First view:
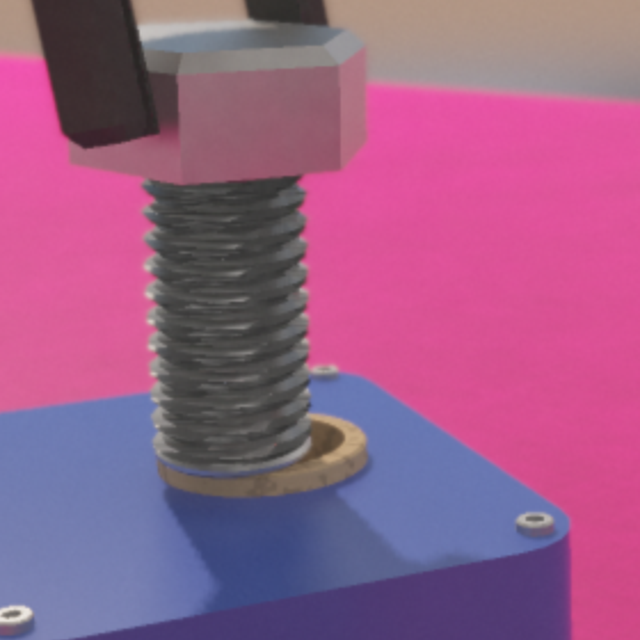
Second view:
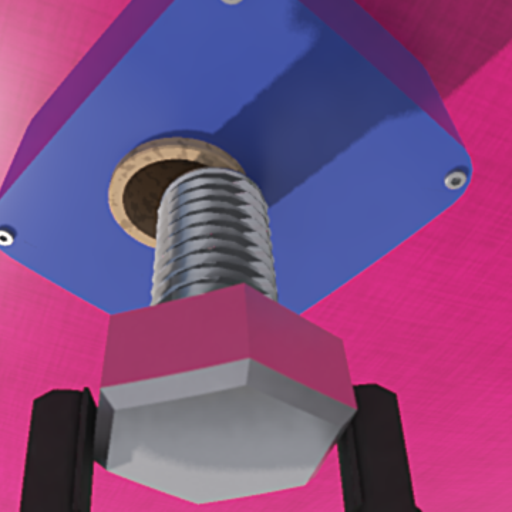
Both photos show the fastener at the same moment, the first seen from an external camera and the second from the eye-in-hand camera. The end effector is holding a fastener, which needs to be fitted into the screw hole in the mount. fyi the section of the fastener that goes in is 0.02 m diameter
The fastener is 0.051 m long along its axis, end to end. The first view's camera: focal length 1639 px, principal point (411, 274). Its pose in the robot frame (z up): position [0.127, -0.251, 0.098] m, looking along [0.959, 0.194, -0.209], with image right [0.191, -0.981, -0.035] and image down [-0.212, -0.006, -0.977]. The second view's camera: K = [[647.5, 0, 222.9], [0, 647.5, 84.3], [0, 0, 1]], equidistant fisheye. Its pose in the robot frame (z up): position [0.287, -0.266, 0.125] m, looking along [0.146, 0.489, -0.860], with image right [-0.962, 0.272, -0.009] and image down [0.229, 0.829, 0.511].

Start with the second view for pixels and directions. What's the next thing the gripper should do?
Tilt the fastener's rear end 3 degrees away from the camera, pivoting on its tip. Move the fastener 6 mm left. Then push it straight in.
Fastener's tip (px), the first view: (233, 450)
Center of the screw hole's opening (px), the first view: (261, 441)
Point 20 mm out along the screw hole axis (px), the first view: (253, 286)
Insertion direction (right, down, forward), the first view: [0.03, 0.98, 0.21]
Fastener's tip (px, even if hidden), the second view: (213, 207)
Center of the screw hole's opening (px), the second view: (179, 204)
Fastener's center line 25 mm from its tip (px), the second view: (215, 308)
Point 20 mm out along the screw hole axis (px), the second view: (171, 285)
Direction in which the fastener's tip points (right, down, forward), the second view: [-0.03, -0.46, 0.89]
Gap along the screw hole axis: 1 mm
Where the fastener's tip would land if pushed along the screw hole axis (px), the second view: (213, 205)
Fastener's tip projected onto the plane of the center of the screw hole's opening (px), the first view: (233, 456)
